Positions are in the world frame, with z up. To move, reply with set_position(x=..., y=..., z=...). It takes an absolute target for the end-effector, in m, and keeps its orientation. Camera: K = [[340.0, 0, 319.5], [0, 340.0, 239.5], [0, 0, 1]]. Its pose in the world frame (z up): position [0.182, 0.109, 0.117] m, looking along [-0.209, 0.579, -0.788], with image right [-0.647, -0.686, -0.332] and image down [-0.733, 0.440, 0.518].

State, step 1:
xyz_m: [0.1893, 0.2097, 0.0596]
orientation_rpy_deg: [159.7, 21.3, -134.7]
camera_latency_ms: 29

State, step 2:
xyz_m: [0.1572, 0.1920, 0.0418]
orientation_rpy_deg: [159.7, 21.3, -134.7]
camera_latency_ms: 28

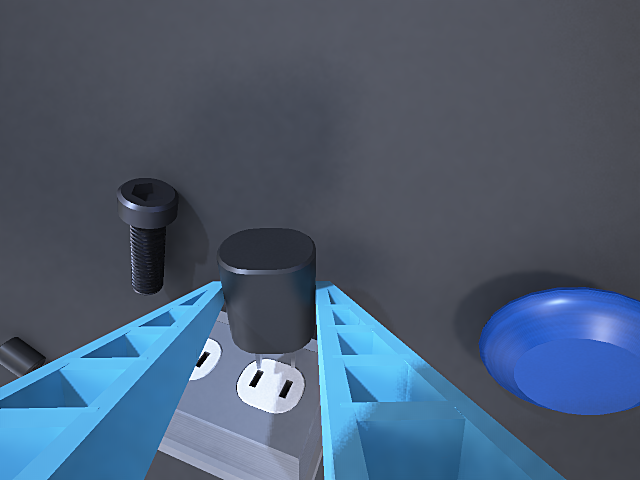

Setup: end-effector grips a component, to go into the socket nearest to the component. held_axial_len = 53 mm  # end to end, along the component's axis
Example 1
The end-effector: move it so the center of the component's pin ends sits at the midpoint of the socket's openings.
set_position(x=0.1512, y=0.1998, z=0.0452)
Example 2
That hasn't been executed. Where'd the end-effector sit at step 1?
[0.1893, 0.2097, 0.0596]
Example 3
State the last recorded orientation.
[159.7, 21.3, -134.7]
